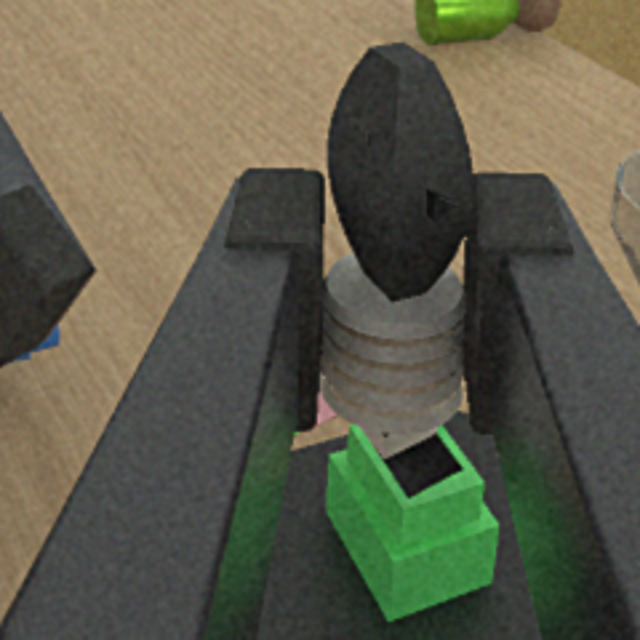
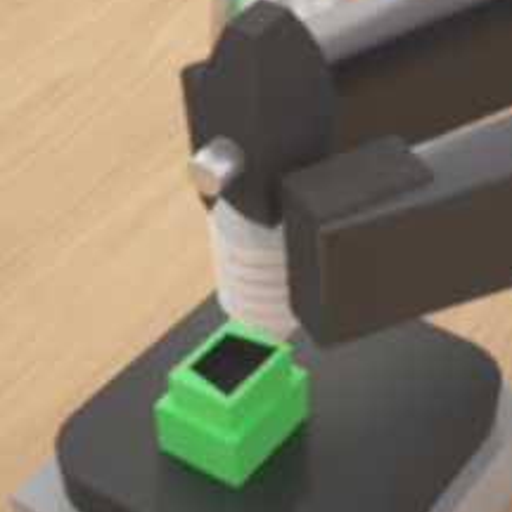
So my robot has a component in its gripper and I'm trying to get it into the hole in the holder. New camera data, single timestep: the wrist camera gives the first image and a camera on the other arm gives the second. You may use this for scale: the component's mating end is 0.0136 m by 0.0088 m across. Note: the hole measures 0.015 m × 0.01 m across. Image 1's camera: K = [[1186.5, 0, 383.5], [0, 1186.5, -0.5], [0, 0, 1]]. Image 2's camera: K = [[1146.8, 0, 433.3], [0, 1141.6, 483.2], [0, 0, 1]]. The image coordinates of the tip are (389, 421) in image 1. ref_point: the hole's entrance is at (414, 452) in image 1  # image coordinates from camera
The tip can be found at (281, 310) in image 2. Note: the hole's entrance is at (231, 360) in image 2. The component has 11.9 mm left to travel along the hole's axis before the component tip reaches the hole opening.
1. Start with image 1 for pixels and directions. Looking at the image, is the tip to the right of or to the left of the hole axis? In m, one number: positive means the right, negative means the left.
-0.0039
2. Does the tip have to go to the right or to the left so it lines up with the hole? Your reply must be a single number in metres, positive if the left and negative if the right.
-0.0039
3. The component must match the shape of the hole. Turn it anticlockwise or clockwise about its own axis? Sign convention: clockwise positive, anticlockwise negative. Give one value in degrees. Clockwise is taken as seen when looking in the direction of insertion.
1
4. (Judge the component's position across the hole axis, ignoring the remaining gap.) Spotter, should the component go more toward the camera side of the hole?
No
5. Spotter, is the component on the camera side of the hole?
Yes
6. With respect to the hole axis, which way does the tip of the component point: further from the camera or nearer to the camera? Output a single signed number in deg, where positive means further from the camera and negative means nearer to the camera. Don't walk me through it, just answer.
-4
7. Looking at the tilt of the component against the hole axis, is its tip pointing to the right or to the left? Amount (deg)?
Right, 2 degrees
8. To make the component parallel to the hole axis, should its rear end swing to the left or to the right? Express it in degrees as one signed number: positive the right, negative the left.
2
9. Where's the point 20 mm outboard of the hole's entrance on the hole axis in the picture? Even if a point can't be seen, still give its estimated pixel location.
(425, 338)
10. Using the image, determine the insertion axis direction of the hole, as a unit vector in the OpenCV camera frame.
[-0.06, 0.93, 0.36]
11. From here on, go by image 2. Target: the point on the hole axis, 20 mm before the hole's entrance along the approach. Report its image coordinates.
(225, 269)
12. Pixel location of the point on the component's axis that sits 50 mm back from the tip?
(259, 35)
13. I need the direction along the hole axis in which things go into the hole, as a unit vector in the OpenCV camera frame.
[-0.09, 0.65, 0.76]
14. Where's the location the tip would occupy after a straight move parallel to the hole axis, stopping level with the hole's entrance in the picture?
(282, 362)
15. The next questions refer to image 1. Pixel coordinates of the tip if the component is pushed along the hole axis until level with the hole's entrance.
(384, 490)
